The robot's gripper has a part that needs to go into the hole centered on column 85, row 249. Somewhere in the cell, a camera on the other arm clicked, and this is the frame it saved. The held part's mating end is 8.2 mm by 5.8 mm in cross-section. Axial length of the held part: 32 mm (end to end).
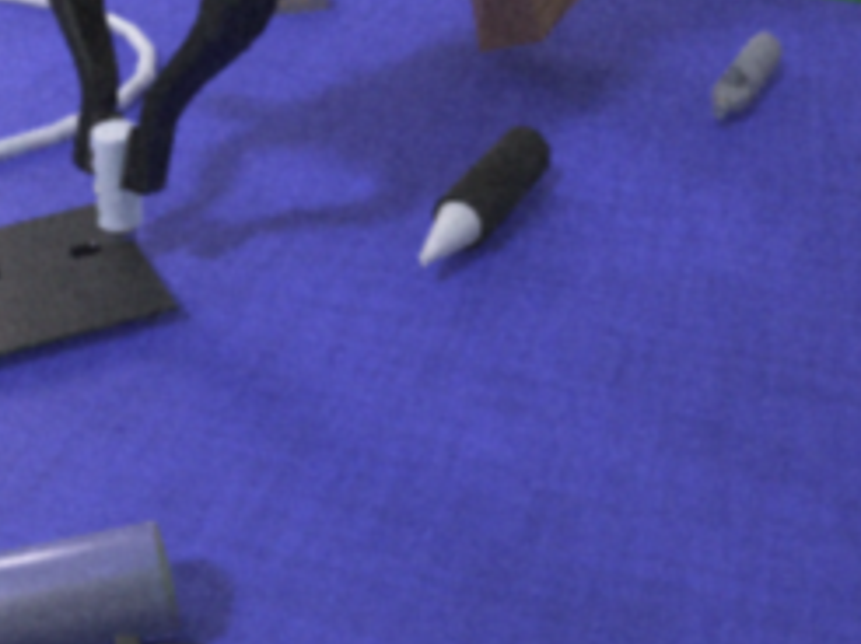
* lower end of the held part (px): [122, 235]
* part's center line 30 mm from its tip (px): [114, 136]
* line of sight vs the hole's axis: 59 deg
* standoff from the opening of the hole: 1.2 mm
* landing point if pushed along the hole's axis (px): [123, 239]
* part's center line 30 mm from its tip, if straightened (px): [109, 129]
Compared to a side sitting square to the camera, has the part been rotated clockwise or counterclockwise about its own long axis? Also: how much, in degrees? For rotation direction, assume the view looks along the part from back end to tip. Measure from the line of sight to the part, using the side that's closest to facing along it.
Unclear from this view: probably between 9 deg counterclockwise and 58 deg counterclockwise. A closer look or another angle would help.
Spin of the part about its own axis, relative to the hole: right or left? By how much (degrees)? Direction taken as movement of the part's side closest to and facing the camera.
Can't tell exactly from this view: somewhere between 17 deg left and 32 deg right. A closer look or another angle would help.
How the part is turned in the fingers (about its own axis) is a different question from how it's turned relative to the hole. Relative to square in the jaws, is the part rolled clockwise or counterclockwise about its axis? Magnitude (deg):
Can't tell exactly from this view: probably between 29 deg clockwise and 20 deg counterclockwise. I'd look again from closer, or from another side.
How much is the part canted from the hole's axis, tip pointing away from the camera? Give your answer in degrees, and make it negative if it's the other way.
7
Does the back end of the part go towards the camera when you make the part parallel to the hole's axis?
no
